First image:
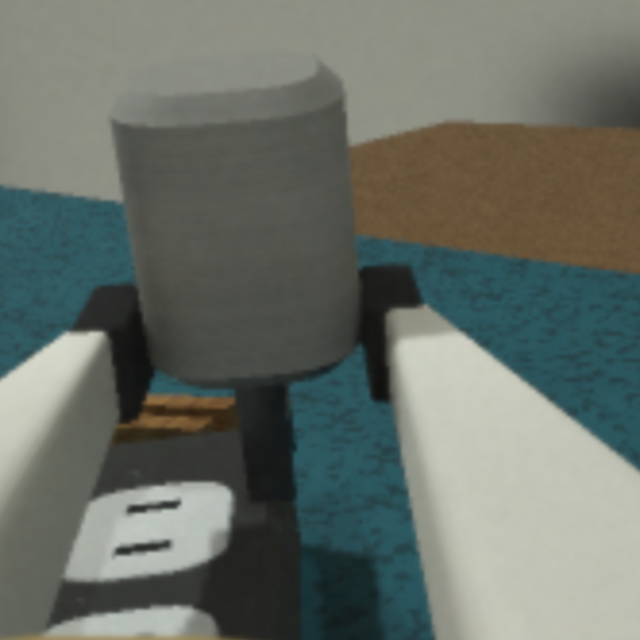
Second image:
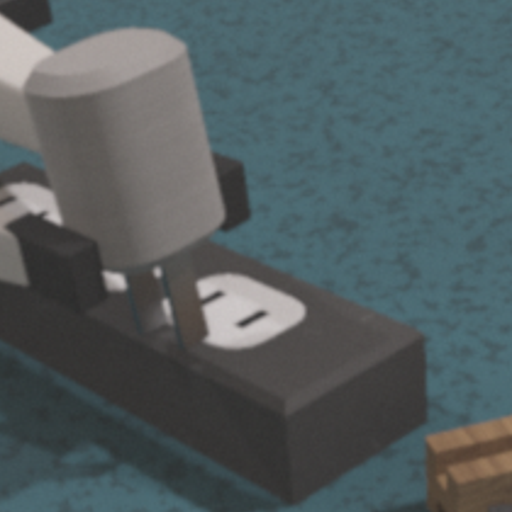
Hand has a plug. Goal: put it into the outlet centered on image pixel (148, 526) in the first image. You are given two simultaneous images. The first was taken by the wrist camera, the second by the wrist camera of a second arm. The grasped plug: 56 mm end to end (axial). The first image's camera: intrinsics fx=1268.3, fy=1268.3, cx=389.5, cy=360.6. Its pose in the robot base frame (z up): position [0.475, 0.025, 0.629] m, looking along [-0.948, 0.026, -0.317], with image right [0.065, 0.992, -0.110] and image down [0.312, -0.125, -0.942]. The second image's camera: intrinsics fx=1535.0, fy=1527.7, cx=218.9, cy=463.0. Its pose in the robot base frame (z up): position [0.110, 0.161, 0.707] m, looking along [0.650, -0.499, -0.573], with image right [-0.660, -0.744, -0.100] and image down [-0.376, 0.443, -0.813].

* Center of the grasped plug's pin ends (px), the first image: [274, 475]
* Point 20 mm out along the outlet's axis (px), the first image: [122, 388]
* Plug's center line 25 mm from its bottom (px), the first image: [253, 309]
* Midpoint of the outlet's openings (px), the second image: [230, 309]
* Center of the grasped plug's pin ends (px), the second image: [174, 336]
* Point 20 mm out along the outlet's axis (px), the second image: [220, 218]
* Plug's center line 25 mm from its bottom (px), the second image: [142, 215]
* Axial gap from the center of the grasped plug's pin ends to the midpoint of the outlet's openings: 3.3 mm
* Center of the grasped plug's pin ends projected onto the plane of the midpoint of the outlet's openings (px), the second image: [176, 351]
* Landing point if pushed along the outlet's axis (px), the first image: [277, 497]
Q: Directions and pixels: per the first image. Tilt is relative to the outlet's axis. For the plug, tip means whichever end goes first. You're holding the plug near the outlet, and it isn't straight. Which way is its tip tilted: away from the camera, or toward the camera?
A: away
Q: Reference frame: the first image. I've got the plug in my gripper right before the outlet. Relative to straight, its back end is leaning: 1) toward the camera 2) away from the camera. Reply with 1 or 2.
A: 1
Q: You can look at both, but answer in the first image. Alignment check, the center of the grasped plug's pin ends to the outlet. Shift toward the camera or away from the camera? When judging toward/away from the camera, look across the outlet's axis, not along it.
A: Toward
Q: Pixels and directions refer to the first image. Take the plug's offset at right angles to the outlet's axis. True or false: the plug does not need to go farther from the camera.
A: True
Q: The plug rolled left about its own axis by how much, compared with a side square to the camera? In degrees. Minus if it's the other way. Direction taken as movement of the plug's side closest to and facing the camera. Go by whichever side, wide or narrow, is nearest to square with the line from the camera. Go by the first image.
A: 4
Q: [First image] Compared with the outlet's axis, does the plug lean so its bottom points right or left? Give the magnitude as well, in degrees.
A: Left, 1 degree
